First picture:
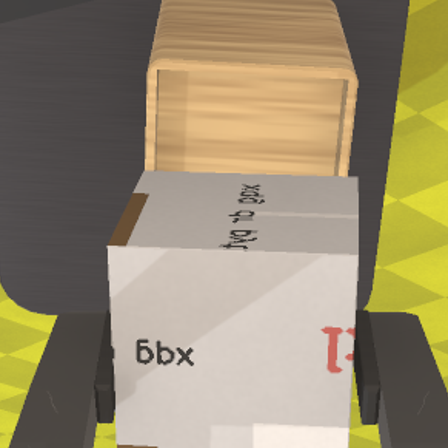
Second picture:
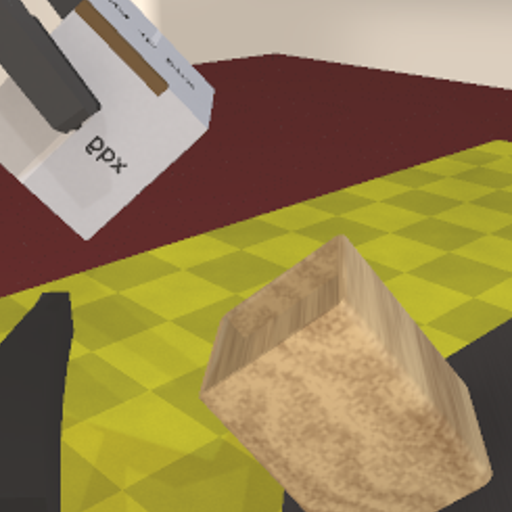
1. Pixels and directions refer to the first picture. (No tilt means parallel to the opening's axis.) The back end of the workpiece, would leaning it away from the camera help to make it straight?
Yes
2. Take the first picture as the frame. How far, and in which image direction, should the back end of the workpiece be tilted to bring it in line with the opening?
5° to the right
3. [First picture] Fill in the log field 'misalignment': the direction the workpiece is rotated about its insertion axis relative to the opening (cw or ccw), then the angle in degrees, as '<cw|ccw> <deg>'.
ccw 3
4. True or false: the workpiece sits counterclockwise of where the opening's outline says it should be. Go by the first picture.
True.
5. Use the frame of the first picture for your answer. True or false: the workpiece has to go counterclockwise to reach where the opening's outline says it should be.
False.
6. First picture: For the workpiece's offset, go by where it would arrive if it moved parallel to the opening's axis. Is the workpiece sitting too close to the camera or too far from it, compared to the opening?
Too far
